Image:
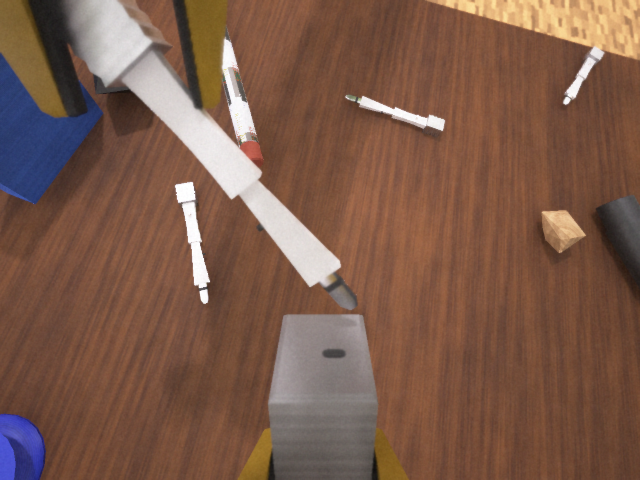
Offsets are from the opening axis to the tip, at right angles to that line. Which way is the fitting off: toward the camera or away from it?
Away from the camera, 7.7 mm.

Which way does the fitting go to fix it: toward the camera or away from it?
Toward the camera, 7.7 mm.

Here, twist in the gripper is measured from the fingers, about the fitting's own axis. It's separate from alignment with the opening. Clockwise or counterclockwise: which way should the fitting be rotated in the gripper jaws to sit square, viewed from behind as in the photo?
Counterclockwise

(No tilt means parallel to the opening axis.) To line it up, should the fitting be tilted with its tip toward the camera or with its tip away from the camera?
Tilt it 8° with its tip toward the camera.

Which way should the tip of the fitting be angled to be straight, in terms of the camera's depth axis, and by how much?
Toward the camera, 8°

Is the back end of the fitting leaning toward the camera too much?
Yes

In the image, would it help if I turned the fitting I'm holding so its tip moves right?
No

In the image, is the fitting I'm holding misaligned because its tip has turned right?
Yes

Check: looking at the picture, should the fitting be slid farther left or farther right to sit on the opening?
Farther left

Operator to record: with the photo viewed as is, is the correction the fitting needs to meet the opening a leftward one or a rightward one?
Leftward
